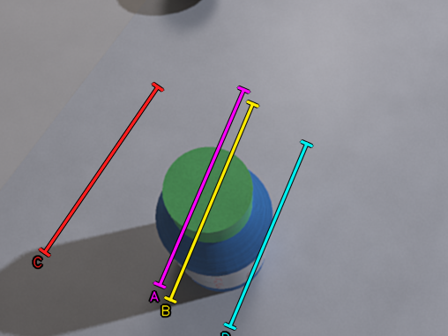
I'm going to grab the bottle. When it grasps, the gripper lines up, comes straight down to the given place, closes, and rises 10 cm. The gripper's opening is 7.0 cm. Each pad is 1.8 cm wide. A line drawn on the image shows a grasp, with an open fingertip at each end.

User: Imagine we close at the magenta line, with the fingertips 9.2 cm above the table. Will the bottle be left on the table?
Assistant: No.
